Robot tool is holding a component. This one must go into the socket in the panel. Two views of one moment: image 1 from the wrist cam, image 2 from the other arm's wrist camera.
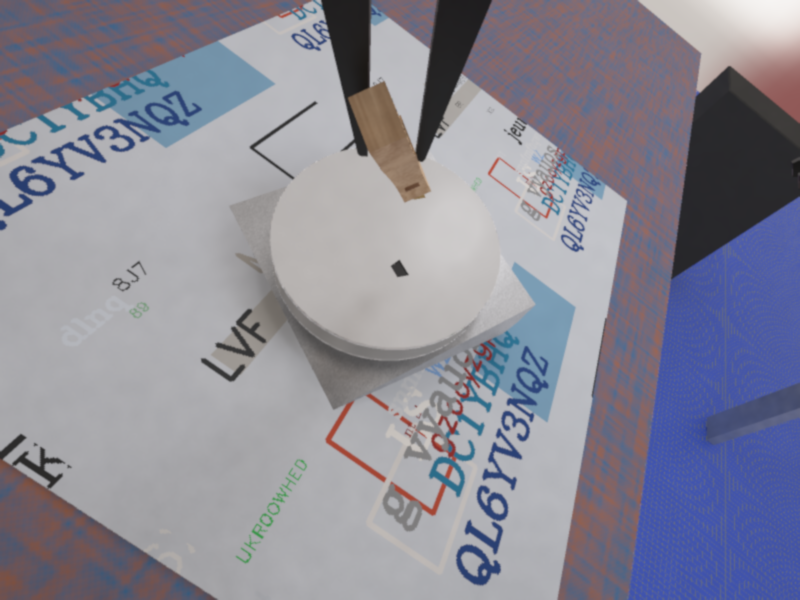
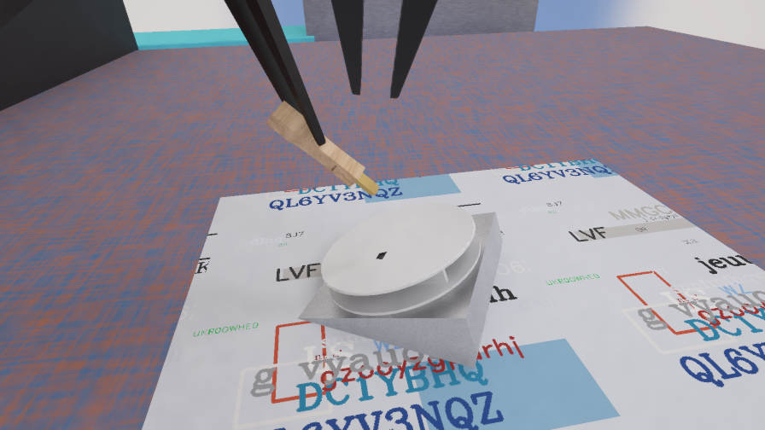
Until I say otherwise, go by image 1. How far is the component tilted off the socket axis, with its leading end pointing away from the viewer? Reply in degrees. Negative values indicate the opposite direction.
28
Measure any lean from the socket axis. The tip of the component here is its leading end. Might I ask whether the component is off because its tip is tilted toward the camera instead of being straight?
No
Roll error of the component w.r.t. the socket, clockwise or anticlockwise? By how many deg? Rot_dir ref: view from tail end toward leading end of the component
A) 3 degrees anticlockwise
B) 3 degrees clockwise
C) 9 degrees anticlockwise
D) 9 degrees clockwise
D
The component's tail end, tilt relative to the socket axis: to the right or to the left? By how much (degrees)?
left, 11 degrees
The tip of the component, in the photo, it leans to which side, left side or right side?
right
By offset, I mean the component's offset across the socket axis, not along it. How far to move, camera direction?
11 mm toward the camera.
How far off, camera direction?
11 mm too far from the camera.
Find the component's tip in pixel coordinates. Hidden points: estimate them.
[417, 191]
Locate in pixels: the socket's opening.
[399, 269]
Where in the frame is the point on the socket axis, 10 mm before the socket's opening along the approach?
[403, 256]
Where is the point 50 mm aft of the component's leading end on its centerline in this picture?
[390, 142]
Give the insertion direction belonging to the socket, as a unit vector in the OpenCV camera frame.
[-0.17, 0.41, 0.90]
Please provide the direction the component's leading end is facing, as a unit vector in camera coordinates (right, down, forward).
[0.16, 0.01, 0.99]
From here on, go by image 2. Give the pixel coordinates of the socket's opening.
[381, 255]
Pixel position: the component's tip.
[376, 192]
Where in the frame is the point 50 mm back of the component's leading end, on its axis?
[301, 132]
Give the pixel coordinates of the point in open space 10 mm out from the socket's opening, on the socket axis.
[375, 240]
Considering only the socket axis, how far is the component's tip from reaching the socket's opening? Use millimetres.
35 mm
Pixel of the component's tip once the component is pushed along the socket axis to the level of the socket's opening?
[396, 245]
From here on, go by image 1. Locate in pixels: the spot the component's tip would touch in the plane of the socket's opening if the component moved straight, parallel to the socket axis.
[399, 244]
